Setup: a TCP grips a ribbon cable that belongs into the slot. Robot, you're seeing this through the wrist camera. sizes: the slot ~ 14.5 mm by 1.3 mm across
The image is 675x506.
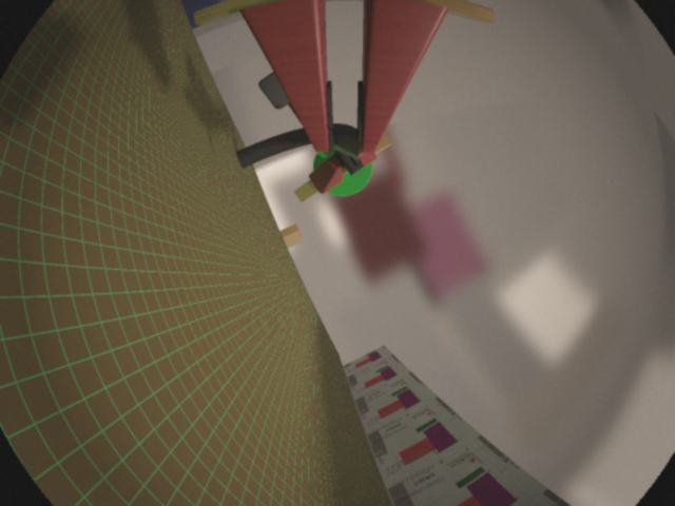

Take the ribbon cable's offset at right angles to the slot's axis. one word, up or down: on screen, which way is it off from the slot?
down

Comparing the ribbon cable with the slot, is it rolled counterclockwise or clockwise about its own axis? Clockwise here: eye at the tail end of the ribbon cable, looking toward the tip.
Counterclockwise

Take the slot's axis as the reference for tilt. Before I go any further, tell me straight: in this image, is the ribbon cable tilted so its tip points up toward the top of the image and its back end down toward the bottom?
No

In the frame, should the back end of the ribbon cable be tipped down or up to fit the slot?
down

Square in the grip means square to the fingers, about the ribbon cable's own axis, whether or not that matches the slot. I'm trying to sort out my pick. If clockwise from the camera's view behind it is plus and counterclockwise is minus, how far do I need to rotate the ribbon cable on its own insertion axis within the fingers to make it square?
-28.5°

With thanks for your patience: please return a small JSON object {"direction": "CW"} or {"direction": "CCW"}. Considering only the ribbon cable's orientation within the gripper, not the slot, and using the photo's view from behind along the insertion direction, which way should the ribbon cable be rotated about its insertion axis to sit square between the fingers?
{"direction": "CCW"}
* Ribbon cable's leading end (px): (346, 153)
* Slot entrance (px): (349, 155)
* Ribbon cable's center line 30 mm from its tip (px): (346, 139)
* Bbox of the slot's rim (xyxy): [342, 146, 356, 165]

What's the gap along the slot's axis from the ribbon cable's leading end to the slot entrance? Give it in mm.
Unclear when looking along the axis: about 16 to 33 mm. A look from the side would settle it.
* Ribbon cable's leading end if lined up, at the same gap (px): (351, 150)
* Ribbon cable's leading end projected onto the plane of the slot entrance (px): (345, 158)
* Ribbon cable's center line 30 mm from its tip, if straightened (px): (349, 143)
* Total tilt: 4.0°
